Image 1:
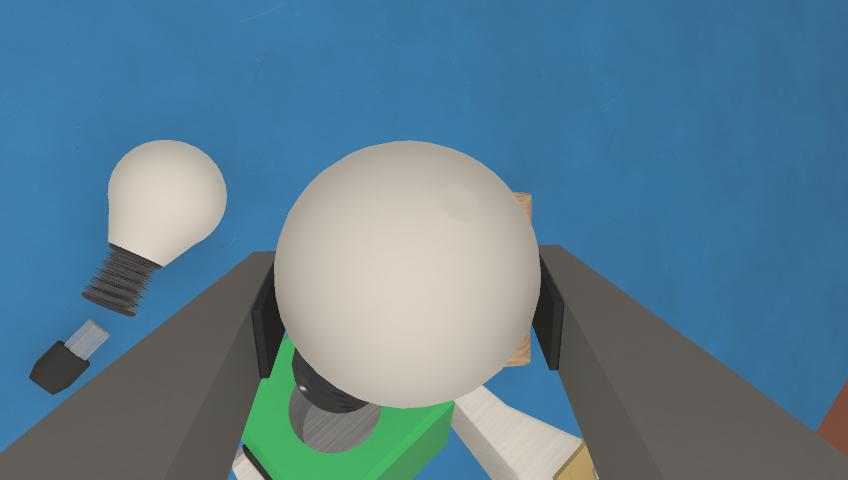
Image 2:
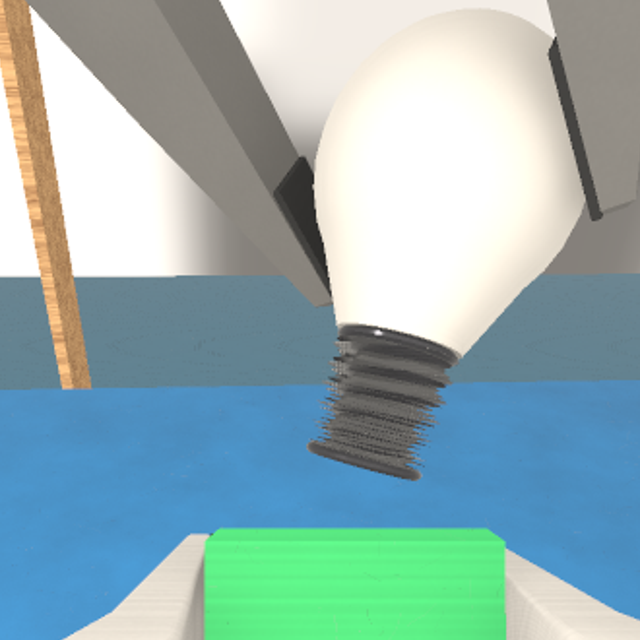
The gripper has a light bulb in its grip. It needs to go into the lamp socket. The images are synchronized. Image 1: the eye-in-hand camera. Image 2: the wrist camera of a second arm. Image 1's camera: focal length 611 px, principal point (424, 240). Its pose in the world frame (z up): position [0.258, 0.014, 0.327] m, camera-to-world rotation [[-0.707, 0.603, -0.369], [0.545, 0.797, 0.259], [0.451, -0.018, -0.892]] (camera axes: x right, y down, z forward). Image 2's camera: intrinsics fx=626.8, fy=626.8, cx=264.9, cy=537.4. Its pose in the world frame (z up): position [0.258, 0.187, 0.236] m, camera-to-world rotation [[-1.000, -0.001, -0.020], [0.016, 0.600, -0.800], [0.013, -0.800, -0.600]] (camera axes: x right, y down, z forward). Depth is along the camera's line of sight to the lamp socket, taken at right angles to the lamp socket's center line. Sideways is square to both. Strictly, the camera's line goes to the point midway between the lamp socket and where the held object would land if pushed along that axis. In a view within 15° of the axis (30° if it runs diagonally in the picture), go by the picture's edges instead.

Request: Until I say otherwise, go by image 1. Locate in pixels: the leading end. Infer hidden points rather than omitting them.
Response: (338, 368)

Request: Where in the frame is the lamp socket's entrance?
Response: (335, 405)

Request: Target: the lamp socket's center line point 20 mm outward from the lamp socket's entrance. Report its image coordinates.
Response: (326, 383)

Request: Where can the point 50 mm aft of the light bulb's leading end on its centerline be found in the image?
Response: (396, 288)

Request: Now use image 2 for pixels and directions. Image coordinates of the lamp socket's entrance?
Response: (336, 533)

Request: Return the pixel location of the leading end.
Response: (361, 465)

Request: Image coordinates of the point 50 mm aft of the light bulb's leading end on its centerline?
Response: (435, 219)

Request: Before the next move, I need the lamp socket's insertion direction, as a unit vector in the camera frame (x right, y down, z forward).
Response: [0.00, 1.00, -0.03]

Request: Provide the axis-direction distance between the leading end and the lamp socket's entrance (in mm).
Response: 14.4 mm

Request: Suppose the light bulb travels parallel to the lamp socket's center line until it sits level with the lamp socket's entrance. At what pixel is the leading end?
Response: (362, 533)

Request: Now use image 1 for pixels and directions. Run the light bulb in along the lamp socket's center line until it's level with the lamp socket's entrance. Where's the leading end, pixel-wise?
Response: (344, 384)

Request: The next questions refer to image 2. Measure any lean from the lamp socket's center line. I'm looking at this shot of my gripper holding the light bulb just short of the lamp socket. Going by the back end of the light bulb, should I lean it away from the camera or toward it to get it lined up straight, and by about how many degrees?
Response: Away from the camera, 11.1°

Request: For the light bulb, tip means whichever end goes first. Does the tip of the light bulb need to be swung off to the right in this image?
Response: Yes.

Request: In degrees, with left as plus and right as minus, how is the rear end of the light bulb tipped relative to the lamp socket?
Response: -16.6°

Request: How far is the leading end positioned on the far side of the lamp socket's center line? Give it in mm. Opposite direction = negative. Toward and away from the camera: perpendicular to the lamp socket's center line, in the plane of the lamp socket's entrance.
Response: 3.6

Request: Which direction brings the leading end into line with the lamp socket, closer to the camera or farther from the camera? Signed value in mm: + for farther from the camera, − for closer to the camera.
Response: -3.6

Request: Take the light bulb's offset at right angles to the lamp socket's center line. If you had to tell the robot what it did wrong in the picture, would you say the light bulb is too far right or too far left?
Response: I'd say it's too far right.

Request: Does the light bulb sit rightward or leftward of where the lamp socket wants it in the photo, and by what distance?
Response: Rightward, 5.3 mm
